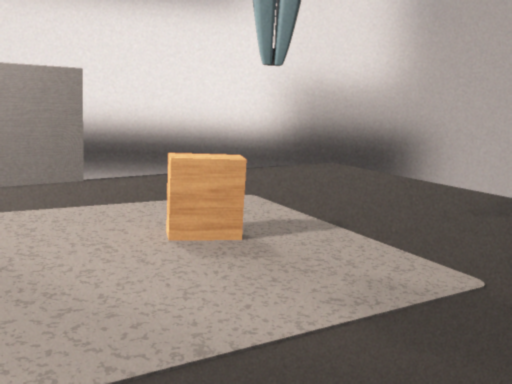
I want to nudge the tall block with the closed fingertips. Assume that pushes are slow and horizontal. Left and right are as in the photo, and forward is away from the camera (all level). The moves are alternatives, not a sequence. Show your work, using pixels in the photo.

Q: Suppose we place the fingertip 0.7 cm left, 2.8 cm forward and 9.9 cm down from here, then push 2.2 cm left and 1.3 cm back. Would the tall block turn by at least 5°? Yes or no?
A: Center of mass: (205, 196)
Path: (257, 175) to (233, 176)
The line of the push goes through the center of mass.
That leaves almost no lever to turn it.
Answer: No

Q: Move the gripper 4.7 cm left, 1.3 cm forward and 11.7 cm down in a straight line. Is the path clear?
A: Path of the gripper's tip: (272, 65) to (212, 194)
Height above the table: 15.2 cm to 3.6 cm
After 8.8 cm, a finger hits the tall block at (230, 155).
Answer: No

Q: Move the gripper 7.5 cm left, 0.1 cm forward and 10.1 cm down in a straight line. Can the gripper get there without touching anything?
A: Path of the gripper's tip: (272, 65) to (179, 177)
Height above the table: 15.2 cm to 5.2 cm
After 10.0 cm, a finger hits the tall block at (199, 154).
Answer: No
